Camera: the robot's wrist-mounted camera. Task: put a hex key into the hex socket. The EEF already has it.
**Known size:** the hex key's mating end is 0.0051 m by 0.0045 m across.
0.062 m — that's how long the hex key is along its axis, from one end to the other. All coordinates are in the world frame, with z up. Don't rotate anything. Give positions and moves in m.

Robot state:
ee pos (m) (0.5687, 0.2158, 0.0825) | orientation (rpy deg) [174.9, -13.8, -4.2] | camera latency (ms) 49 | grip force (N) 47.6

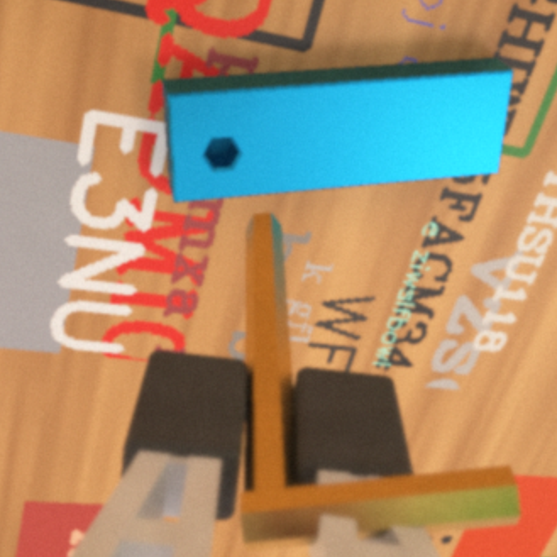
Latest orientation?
[174.9, -13.8, -4.2]

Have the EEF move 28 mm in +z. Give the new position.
(0.5687, 0.2158, 0.1105)
